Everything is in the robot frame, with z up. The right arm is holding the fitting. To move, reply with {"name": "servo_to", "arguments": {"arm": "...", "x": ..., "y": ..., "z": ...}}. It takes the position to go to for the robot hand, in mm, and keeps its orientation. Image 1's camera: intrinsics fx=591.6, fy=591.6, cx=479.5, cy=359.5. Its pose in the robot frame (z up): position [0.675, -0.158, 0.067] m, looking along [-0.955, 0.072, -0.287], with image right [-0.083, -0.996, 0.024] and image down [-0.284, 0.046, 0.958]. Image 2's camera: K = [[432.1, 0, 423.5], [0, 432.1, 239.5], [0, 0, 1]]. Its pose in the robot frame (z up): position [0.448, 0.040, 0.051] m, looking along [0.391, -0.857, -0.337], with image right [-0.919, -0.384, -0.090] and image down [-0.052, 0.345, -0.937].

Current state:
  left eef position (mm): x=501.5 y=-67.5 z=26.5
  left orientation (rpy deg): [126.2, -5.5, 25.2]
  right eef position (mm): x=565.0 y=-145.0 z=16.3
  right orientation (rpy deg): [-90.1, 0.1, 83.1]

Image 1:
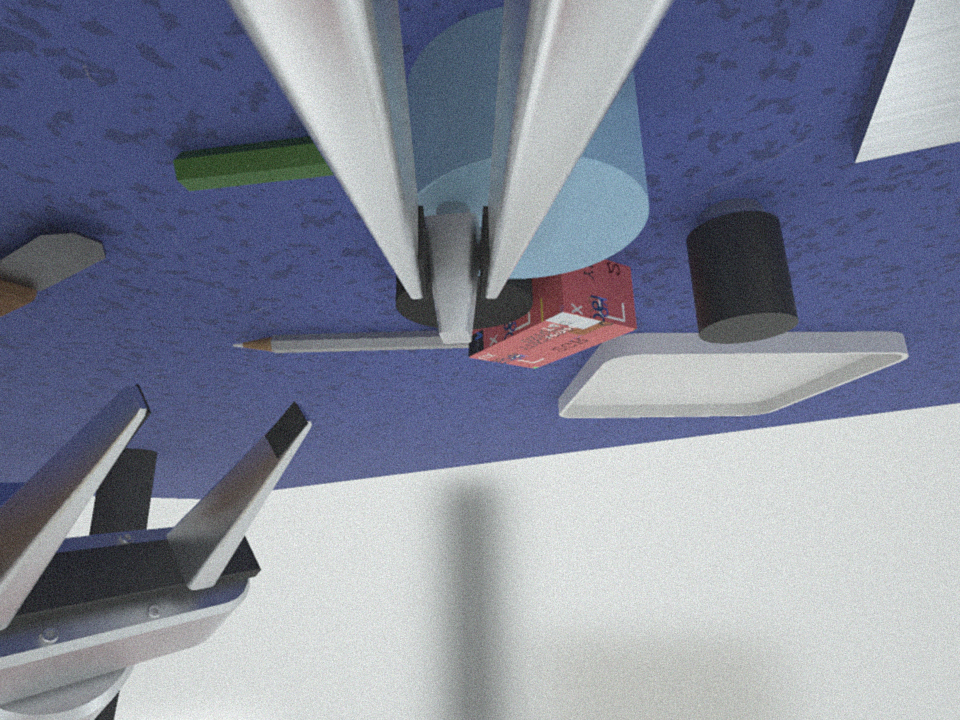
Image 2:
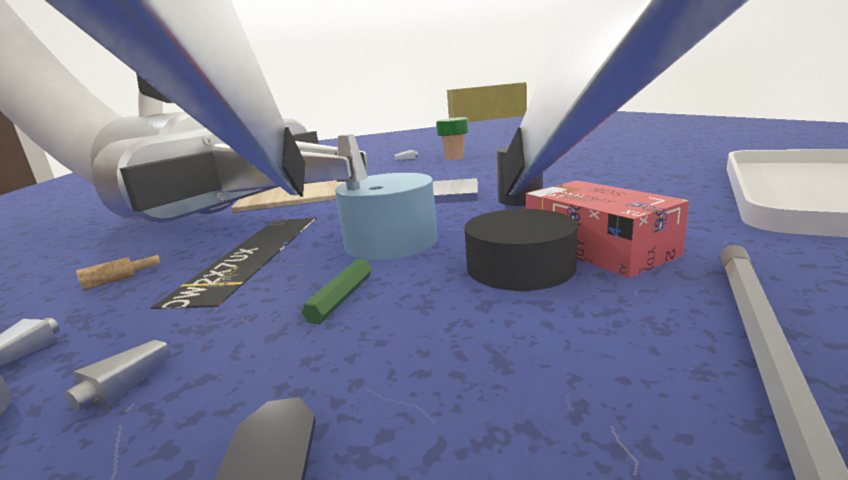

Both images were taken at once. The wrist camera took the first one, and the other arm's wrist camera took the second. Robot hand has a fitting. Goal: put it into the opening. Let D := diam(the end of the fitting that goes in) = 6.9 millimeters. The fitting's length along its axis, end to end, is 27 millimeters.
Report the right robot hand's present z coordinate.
16.3 mm

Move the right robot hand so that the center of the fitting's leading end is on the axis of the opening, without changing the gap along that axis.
{"name": "servo_to", "arguments": {"arm": "right", "x": 553.8, "y": -148.3, "z": 16.3}}
